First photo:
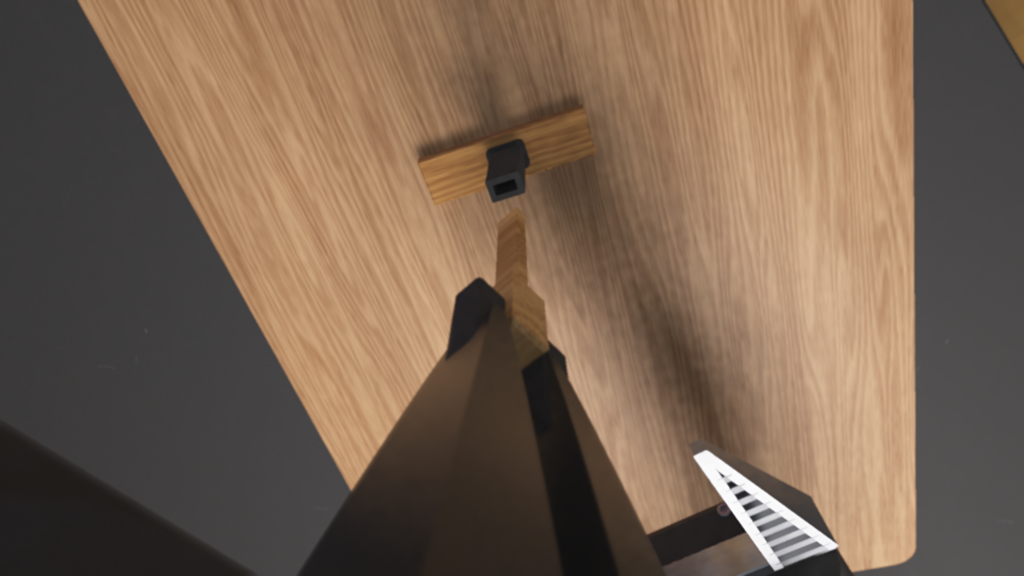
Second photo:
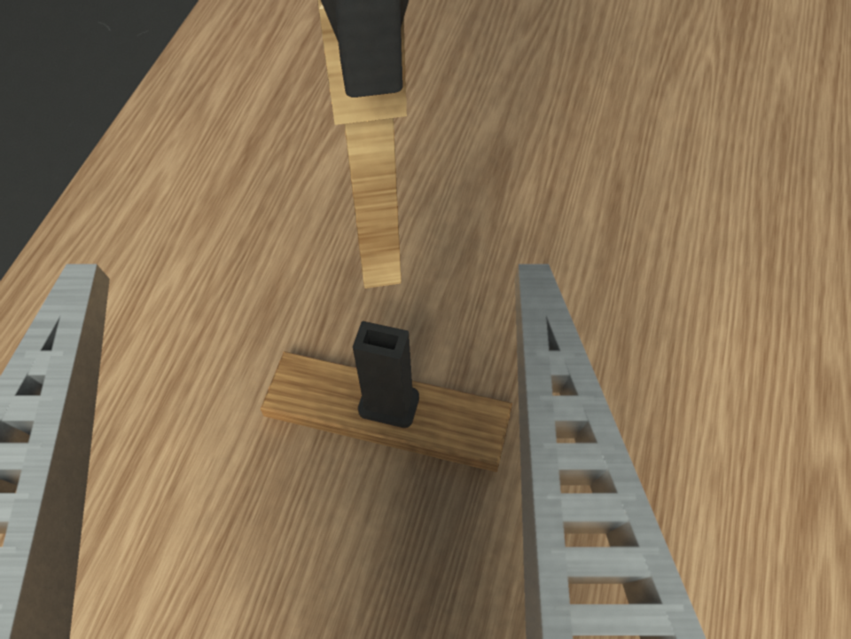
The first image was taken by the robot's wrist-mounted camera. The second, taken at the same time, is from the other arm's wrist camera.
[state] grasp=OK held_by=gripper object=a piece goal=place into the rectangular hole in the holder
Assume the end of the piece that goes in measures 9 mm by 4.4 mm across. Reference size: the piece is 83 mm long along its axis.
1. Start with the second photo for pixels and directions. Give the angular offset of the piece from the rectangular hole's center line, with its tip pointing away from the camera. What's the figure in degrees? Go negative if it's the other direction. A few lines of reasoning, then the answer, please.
Tip at [381, 278]
50 mm back along its center line: [369, 128]
If it were straight, that would be at [364, 125]
The difference has a component of 3.1 px nearer to the camera
At about 3.85 px/mm, that's 3.1 / 3.85 = 0.8 mm
Its rear end leans asin(0.8 / 50) = 1° that way, so its tip points further from the camera
So: 1
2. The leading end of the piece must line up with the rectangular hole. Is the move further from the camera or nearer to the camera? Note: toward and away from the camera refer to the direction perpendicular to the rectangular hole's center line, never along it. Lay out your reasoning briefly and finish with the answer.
The second photo: tip at [381, 278], rectangular hole at [380, 339]
The first photo: tip at [511, 219], rectangular hole at [505, 187]
Let g be the gap along the axis, d the offset away from the second photo's camera, and s the offset to the right in the second photo
s ≈ 2.1 mm
In the second photo it looks 14.5 mm out along the axis: 0.51 g + 0.86 d - 0.01 s = 14.5
In the first photo it looks 10.6 mm out along the axis: 0.32 g - 0.65 d - 0.68 s = 10.6
Solving: g = 32.6 mm, d = -2.5 mm
So: Further
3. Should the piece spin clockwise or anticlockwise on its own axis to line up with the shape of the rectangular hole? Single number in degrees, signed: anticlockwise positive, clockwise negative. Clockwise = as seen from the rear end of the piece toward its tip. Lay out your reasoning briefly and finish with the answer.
Across its tip, its midline runs from [363, 281] to [400, 275]
Matched to the rectangular hole, that would run from [363, 274] to [399, 282]
So it's rolled about 24° anticlockwise
So: -24
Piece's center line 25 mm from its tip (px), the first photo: [511, 248]
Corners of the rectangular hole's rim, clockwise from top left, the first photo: [492, 185], [514, 178], [518, 189], [496, 196]
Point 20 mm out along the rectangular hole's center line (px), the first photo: [503, 205]
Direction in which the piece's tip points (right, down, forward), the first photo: [0.00, -0.47, 0.88]
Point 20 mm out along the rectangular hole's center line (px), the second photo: [375, 299]
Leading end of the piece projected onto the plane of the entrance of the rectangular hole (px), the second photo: [389, 346]
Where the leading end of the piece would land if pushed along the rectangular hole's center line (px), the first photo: [513, 188]
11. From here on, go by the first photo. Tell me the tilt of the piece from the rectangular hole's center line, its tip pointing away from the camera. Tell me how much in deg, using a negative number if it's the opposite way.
0
